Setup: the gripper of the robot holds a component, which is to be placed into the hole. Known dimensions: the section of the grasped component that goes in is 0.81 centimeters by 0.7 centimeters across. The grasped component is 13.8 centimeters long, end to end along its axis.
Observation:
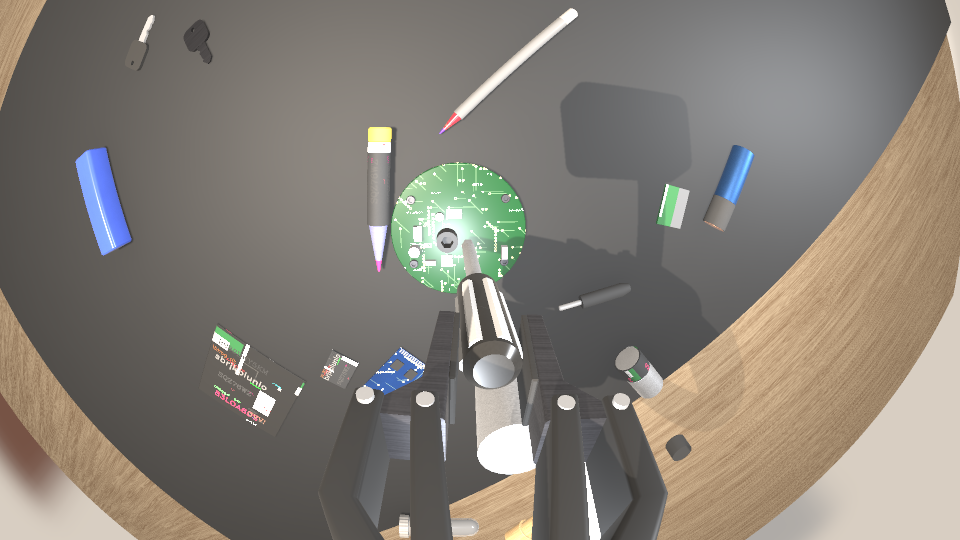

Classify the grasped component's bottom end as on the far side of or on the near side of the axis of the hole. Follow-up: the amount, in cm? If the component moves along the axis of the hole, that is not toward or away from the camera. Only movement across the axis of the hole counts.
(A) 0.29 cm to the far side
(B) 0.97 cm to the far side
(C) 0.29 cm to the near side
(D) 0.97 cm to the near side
A
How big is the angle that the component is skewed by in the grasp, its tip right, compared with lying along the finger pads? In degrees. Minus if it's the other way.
-4
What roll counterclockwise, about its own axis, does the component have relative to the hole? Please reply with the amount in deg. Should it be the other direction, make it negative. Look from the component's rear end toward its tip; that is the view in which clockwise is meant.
-3
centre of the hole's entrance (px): (447, 242)
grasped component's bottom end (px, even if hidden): (467, 244)
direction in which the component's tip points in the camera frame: [-0.08, -0.34, 0.94]
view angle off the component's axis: 17°
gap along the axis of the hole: 0.01 cm
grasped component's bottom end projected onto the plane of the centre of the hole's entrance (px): (467, 244)
